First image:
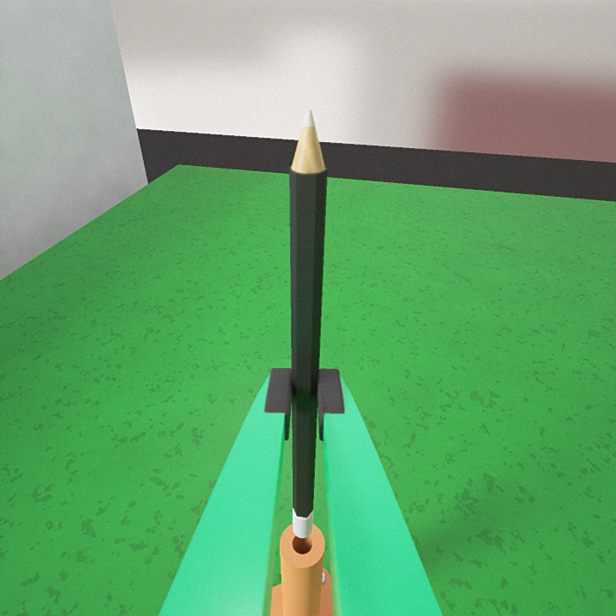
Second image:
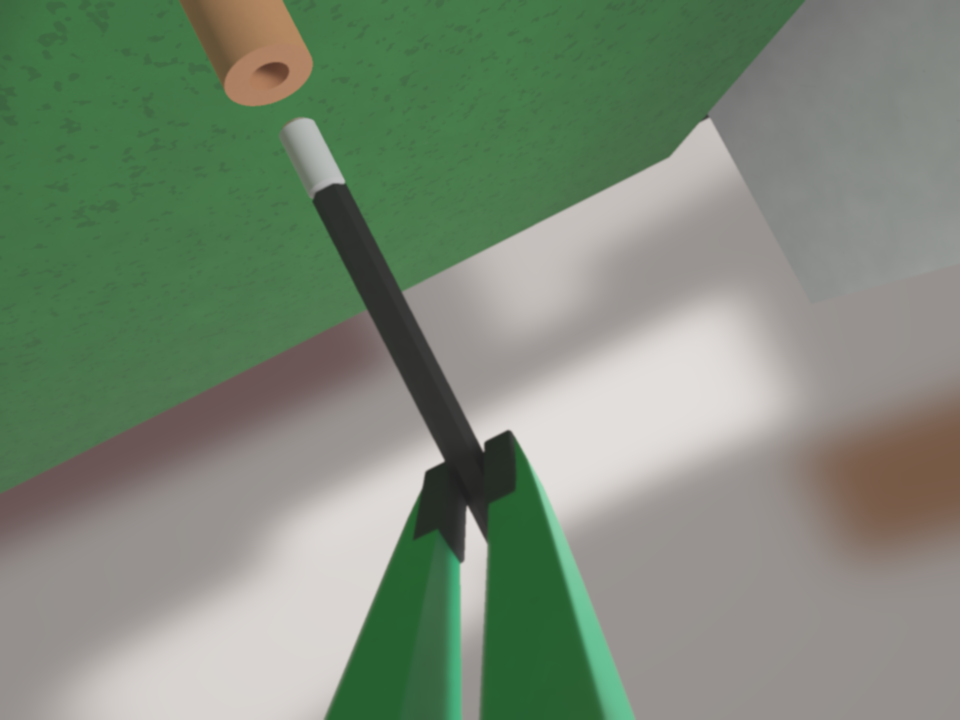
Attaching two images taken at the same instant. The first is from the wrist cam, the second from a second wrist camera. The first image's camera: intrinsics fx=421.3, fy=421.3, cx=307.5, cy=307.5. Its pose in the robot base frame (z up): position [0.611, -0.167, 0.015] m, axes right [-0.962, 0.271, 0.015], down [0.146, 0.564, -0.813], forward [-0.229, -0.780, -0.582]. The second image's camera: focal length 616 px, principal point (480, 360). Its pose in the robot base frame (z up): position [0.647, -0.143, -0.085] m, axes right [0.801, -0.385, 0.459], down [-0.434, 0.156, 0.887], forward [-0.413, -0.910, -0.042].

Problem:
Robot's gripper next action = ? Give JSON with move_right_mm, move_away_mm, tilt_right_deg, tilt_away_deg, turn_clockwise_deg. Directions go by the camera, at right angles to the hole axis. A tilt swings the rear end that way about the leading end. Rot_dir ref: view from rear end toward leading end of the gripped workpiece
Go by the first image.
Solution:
{"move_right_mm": 0.0, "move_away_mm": 0.0, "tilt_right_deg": 0, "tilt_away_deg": 0, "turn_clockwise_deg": 0}

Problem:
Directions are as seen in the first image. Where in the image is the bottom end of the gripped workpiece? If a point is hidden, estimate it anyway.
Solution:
(302, 529)

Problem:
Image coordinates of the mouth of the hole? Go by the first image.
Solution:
(302, 543)

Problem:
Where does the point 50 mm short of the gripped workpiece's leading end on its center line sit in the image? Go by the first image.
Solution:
(303, 448)

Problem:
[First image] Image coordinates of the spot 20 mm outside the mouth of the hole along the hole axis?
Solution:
(302, 517)

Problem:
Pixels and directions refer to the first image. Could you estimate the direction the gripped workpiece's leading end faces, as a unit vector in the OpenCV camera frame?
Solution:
[-0.02, 0.81, 0.58]

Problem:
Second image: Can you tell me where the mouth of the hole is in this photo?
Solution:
(269, 76)

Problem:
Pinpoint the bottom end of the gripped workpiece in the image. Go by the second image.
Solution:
(295, 126)

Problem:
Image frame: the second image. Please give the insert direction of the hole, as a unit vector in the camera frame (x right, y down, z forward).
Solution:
[-0.46, -0.89, 0.04]

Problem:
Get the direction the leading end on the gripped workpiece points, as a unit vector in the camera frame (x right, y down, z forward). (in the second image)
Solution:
[-0.46, -0.89, 0.04]

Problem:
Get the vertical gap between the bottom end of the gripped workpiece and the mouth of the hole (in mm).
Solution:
11 mm

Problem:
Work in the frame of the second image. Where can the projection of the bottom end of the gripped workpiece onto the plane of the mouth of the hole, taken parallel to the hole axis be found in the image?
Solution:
(269, 76)

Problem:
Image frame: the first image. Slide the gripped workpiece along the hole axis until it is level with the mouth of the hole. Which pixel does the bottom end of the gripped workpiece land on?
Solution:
(302, 543)
